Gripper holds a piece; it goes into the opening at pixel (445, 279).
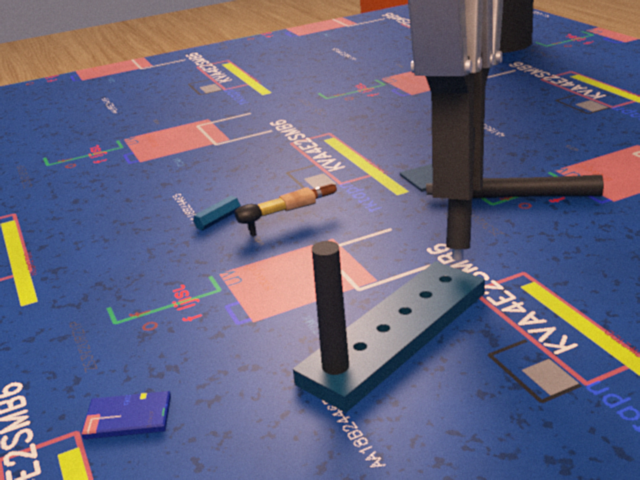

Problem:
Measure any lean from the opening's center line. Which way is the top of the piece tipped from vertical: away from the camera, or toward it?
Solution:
away
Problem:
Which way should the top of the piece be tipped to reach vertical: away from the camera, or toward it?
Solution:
toward
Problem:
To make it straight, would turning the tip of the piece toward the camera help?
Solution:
No
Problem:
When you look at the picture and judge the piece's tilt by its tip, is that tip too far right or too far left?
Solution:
The tip is too far left.
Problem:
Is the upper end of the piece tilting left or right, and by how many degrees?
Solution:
Right, 2 degrees
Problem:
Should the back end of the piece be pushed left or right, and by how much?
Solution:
Left, 2°
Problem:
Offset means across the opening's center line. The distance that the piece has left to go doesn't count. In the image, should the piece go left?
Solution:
Yes
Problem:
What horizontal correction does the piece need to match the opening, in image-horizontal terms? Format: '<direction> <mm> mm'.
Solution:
left 5.0 mm
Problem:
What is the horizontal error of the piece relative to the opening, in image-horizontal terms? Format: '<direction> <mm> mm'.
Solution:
right 5.0 mm
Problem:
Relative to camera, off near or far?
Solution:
Far
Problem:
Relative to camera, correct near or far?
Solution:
Near
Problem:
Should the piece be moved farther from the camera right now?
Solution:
No
